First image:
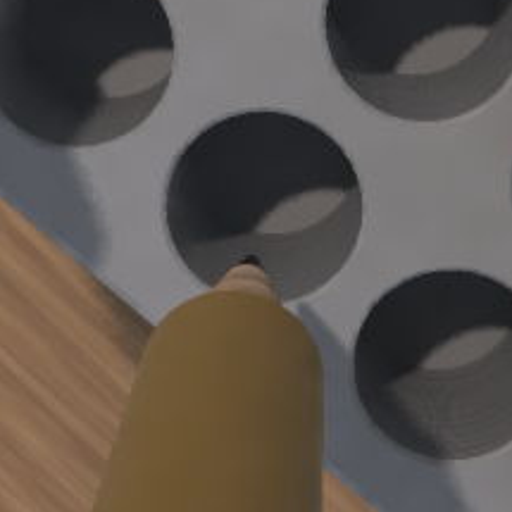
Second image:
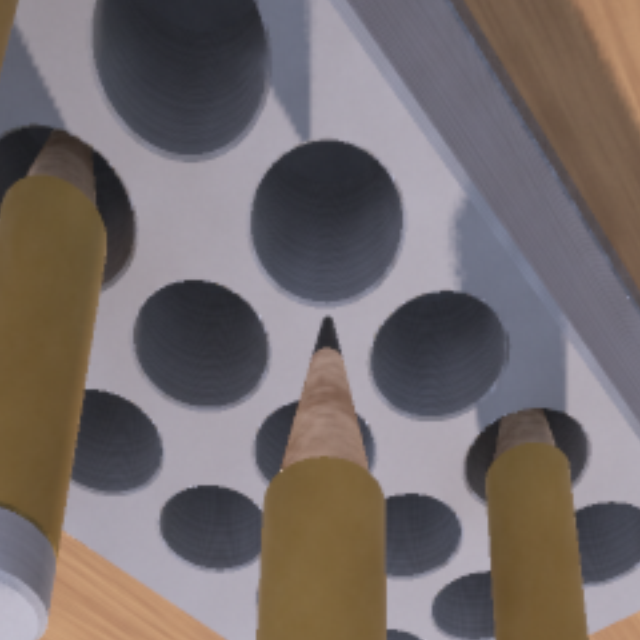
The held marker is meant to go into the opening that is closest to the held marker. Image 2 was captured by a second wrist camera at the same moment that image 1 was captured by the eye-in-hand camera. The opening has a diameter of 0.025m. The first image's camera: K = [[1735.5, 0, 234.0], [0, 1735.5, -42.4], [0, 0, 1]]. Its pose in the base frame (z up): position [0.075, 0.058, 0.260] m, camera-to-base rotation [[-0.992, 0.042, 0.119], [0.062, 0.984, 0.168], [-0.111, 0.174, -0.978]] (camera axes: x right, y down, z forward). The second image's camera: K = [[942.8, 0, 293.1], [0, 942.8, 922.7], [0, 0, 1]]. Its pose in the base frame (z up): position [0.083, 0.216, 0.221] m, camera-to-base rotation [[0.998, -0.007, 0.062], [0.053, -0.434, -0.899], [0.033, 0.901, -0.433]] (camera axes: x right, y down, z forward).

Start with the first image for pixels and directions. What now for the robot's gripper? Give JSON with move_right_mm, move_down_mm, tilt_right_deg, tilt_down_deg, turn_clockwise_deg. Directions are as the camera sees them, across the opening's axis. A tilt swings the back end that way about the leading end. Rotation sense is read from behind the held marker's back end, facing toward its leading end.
{"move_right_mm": 0.6, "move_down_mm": -0.3, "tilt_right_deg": 0, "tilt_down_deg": 0, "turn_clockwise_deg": 0}
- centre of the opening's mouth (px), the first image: (263, 209)
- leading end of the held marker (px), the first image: (251, 262)
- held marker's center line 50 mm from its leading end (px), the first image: (223, 429)
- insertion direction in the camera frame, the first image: [0.06, -0.11, 0.99]
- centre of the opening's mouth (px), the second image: (326, 229)
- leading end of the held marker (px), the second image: (327, 321)
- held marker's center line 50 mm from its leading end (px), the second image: (322, 574)
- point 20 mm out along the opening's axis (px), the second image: (324, 312)
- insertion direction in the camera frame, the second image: [0.03, -0.92, 0.38]
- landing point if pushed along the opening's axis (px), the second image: (329, 228)
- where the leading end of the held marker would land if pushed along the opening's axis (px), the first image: (259, 212)
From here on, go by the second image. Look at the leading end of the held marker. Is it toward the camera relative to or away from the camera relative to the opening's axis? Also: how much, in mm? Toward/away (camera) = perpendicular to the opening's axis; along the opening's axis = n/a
toward, 0.2 mm
